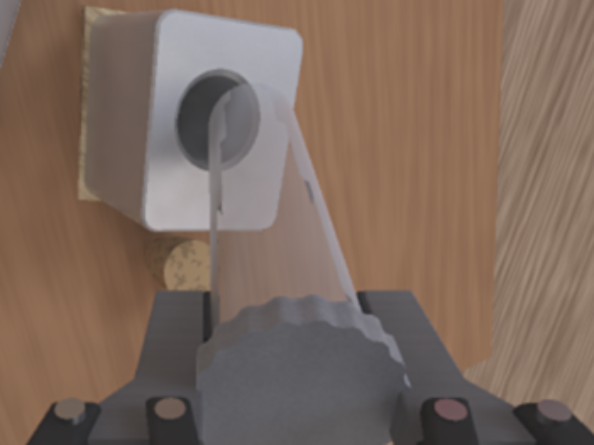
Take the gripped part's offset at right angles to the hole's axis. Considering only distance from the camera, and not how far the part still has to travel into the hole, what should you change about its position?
Move it closer to the camera

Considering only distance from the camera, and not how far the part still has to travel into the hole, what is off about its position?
It is too far from the camera

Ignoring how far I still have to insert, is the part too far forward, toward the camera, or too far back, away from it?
It's too far back.

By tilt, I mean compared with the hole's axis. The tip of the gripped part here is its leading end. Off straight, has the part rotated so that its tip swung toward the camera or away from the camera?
Away from the camera

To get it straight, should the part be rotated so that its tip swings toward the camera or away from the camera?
Toward the camera

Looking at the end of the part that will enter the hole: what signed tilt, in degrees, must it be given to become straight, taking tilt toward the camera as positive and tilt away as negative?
24°

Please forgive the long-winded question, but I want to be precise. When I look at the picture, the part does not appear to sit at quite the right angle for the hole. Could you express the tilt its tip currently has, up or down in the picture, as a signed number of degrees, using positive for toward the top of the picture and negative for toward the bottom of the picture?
+18°

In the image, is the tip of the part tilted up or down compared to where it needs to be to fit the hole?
up
